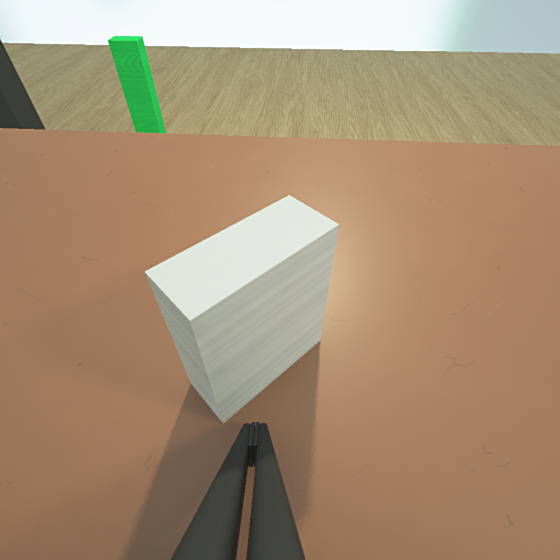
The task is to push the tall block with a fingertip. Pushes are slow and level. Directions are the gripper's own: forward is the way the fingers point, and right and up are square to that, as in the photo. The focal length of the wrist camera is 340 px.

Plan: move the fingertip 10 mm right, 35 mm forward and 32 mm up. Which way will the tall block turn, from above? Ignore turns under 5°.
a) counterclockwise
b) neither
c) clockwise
a
